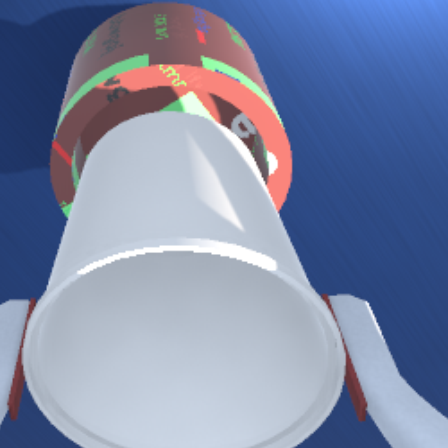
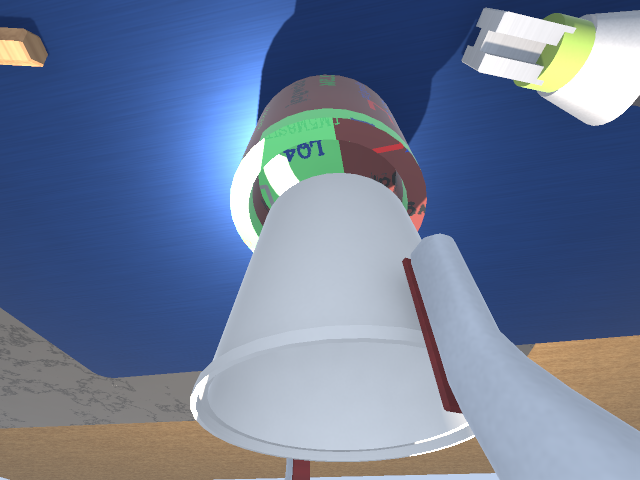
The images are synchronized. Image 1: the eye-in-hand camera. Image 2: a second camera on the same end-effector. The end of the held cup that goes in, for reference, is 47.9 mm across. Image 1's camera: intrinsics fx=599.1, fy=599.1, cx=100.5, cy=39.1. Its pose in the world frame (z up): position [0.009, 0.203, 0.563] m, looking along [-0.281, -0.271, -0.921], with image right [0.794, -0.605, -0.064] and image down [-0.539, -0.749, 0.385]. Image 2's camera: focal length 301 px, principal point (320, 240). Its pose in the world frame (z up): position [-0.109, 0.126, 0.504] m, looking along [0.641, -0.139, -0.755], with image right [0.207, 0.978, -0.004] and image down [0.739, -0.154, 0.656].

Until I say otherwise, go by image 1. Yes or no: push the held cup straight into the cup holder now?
Yes. It's lined up and straight, so guide it straight in.
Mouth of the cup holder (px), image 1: (169, 173)
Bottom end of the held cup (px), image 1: (169, 188)
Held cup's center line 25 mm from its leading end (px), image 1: (173, 254)
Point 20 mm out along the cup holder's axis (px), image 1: (172, 218)
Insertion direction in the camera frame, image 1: [0.06, -0.38, 0.92]
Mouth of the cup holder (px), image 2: (327, 215)
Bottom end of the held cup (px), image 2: (336, 237)
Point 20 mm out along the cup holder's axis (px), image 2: (328, 254)
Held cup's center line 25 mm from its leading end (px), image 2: (339, 296)
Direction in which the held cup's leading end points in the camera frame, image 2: [0.00, -0.65, 0.76]
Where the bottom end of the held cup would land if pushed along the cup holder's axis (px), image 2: (335, 217)
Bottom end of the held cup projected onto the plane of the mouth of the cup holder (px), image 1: (167, 165)
